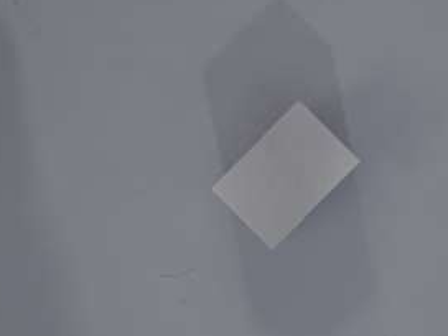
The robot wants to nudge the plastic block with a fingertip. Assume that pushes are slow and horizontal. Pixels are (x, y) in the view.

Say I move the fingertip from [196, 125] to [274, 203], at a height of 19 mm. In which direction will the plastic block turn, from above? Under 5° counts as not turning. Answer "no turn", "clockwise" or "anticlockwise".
anticlockwise
